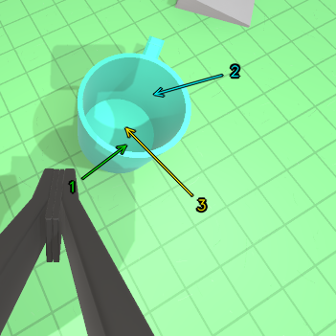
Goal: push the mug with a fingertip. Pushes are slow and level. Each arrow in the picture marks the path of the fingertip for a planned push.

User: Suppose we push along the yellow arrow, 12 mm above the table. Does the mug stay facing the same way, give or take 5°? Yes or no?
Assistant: Yes
